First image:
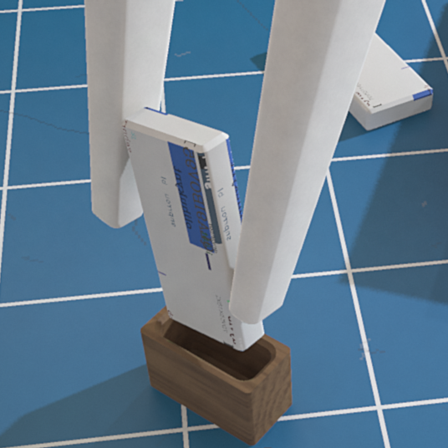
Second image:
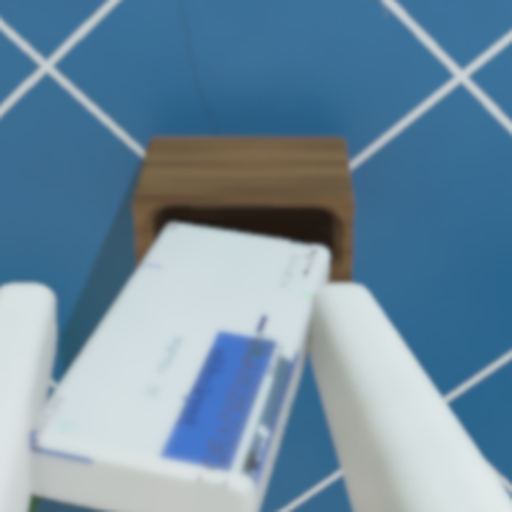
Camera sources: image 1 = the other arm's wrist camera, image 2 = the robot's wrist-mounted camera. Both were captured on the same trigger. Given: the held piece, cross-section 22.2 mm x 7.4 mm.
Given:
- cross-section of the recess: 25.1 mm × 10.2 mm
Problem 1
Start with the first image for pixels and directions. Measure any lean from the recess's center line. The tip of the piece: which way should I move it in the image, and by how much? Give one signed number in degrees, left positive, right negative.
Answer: 4.7°
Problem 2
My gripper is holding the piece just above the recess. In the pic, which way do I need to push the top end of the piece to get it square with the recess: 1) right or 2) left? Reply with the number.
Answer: 1
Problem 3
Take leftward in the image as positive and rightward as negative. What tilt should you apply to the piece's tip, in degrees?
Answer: 4.7°
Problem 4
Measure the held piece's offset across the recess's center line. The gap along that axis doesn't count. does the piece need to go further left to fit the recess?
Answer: yes
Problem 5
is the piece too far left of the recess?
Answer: no
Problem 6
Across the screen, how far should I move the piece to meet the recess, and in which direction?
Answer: 0.6 mm to the left
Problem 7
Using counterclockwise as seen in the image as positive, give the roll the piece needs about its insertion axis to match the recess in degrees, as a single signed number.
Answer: 3.6
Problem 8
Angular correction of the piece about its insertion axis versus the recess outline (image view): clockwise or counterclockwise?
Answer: counterclockwise
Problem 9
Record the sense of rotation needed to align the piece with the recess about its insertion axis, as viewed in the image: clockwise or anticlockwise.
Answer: anticlockwise
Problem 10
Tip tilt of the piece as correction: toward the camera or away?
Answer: As correction, the tip should be tilted 10.5° away from the camera.
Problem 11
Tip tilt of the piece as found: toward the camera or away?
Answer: As found, the tip is tilted 10.5° toward the camera.
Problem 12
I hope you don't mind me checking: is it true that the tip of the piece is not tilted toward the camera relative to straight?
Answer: No
